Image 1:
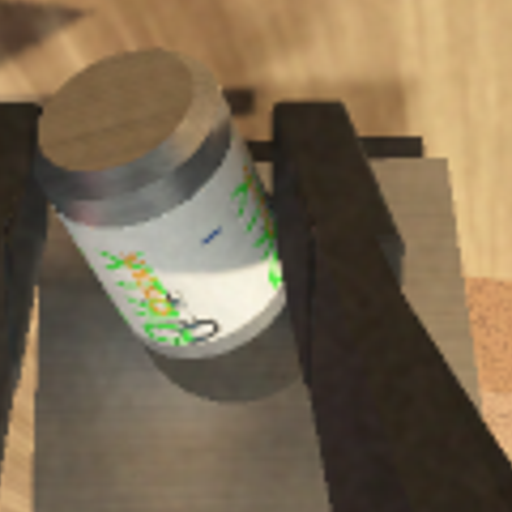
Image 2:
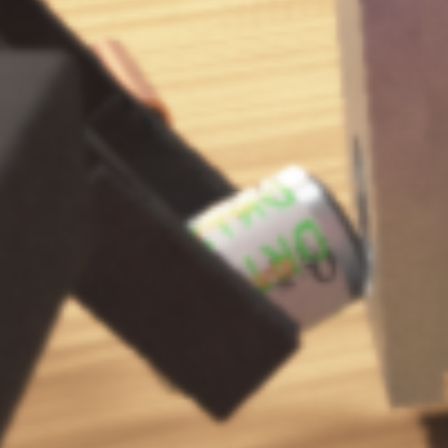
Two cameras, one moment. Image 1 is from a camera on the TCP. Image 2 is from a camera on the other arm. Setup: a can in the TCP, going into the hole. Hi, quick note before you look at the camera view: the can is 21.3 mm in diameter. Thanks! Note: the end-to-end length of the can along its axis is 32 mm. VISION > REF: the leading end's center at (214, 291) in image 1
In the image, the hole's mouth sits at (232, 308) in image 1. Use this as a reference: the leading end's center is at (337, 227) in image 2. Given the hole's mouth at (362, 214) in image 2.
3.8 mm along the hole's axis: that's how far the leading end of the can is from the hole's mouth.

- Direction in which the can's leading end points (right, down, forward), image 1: [0.34, 0.68, 0.65]
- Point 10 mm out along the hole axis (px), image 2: (293, 221)
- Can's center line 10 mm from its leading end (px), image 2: (277, 261)
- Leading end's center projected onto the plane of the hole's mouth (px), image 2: (364, 224)
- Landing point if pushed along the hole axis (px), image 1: (213, 303)
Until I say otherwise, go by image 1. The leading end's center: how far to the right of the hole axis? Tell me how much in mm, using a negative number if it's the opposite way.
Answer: -2.2
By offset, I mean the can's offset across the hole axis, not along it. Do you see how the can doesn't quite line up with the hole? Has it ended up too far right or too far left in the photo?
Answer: It's ended up too far left.
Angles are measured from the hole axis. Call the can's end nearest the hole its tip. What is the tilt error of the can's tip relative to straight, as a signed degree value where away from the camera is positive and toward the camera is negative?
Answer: -17.0°
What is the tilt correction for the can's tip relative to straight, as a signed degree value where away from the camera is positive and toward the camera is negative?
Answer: +17.0°
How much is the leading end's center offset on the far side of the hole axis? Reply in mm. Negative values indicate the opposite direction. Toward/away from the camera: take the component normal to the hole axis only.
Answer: 0.7
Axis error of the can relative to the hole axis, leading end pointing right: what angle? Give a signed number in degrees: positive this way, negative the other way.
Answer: 19.5
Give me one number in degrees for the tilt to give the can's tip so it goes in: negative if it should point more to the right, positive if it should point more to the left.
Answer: +19.5°
